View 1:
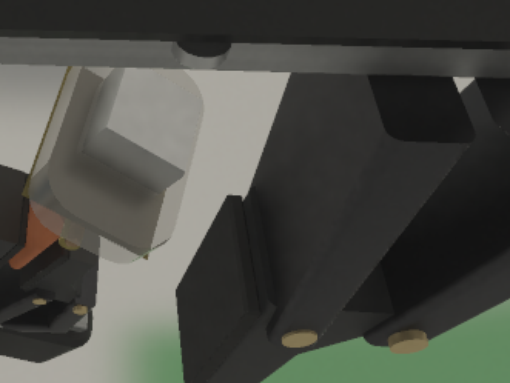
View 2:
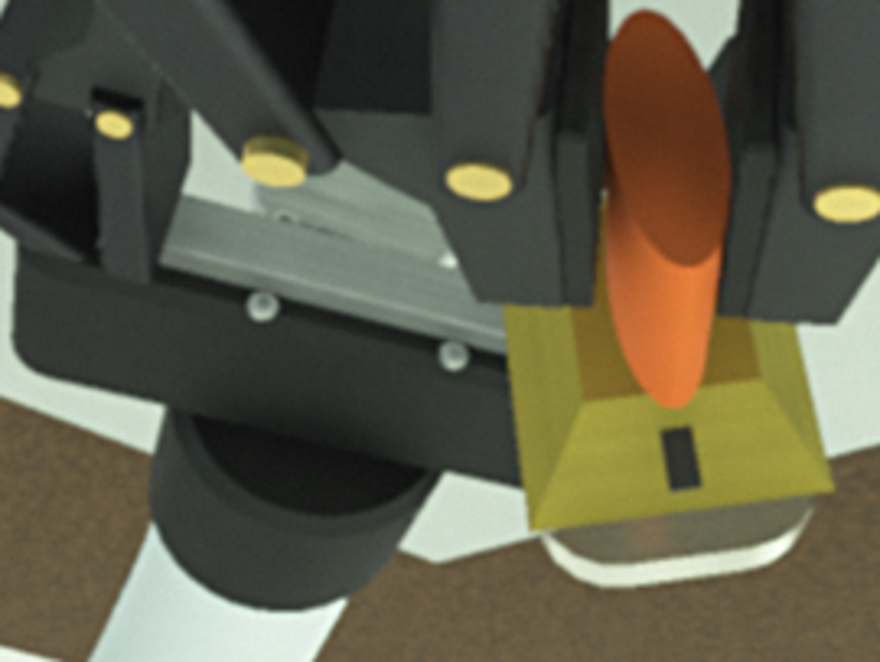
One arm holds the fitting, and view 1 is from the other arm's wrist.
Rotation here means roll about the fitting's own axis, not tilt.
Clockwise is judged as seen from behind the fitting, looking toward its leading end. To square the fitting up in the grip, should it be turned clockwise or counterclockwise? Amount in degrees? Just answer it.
12 deg clockwise
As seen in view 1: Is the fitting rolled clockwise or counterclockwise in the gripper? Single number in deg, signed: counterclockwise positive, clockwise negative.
-12
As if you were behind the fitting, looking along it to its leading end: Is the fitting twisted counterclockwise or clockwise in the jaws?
counterclockwise
